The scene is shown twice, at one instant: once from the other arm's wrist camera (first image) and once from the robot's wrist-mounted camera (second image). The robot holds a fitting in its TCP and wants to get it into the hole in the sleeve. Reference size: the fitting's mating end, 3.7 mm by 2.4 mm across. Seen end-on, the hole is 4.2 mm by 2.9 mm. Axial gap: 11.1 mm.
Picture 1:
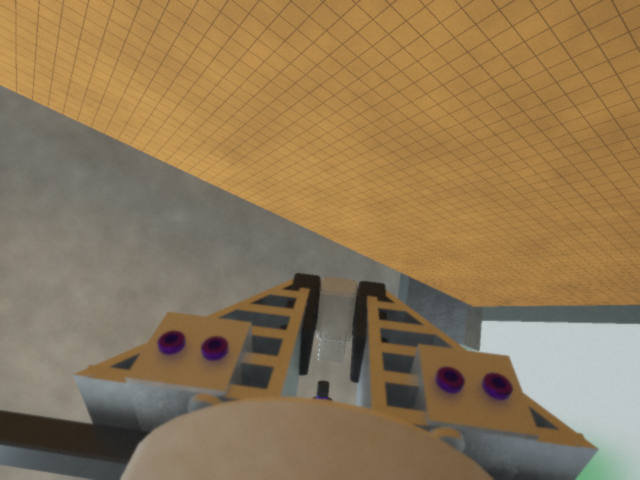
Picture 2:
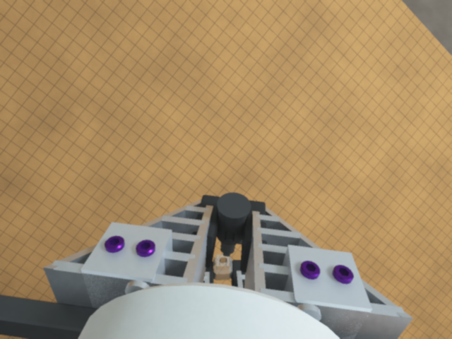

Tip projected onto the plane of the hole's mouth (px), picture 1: x=326, y=354
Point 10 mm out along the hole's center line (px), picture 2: x=223, y=254
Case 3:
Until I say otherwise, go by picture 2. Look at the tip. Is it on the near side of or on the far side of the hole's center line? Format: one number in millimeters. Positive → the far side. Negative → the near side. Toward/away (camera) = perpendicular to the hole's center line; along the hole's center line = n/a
0
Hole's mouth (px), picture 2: x=223, y=260
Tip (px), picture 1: x=323, y=383
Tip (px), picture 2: x=226, y=254
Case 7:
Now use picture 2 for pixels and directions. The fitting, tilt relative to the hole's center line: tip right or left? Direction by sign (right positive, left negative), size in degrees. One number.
0
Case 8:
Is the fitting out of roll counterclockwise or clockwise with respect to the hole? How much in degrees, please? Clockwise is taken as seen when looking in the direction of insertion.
Hard to tell from this view: probably between 35 deg clockwise and 6 deg clockwise. A closer look or another angle would help.
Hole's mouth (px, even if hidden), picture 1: x=331, y=354
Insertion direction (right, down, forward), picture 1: [0.08, -0.91, -0.40]
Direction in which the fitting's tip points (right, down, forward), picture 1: [0.08, -0.93, -0.36]
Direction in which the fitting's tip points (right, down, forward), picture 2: [-0.04, 0.55, 0.83]
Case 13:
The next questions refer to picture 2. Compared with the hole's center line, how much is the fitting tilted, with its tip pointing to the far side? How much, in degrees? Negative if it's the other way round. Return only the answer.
2
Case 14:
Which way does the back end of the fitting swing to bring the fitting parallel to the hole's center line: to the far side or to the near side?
Far side
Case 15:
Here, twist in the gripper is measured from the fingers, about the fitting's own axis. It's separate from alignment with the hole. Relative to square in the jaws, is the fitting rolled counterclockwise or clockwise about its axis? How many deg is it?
Hard to tell from this view: probably between 22 deg clockwise and 7 deg counterclockwise. I'd look again from closer, or from another side.
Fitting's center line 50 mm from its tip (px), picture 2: x=232, y=212
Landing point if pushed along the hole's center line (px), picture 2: x=225, y=260
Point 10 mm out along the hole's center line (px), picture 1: x=328, y=380
